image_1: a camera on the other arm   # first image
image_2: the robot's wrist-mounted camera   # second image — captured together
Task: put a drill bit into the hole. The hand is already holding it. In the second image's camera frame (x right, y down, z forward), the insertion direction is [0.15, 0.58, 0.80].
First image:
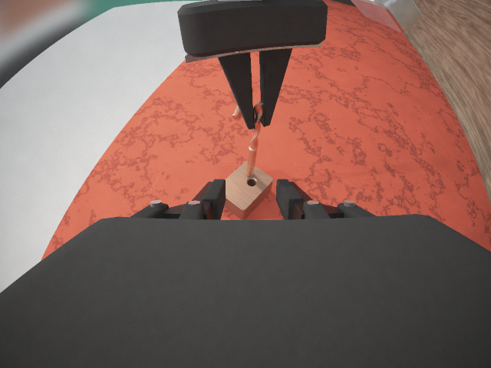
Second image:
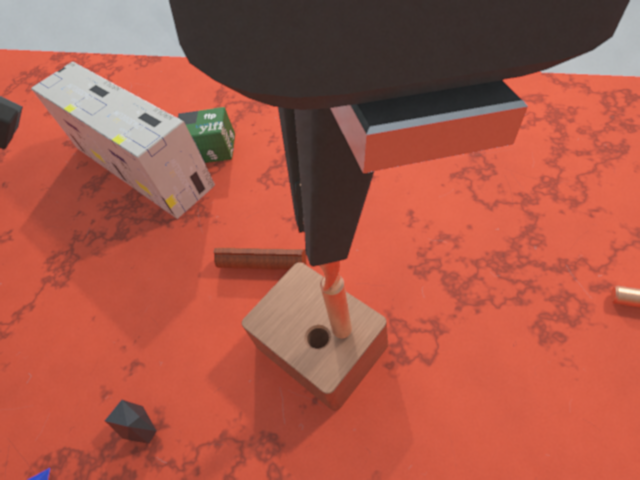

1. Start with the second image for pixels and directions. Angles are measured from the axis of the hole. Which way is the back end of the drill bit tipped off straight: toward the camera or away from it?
The back end is tipped toward the camera.
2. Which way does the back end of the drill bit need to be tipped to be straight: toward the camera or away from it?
The back end needs to be tipped away from the camera.
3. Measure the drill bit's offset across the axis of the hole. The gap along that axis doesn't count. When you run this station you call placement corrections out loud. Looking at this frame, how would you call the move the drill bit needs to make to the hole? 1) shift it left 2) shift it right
1
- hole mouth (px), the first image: (251, 182)
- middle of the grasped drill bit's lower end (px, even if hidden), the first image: (249, 173)
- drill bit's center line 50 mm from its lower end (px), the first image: (253, 142)
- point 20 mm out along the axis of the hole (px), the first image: (252, 171)
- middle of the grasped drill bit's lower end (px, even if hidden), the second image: (342, 329)
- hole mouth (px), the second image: (317, 337)
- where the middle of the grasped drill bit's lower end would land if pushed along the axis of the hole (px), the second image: (342, 330)
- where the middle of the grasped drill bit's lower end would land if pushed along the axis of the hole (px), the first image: (249, 174)
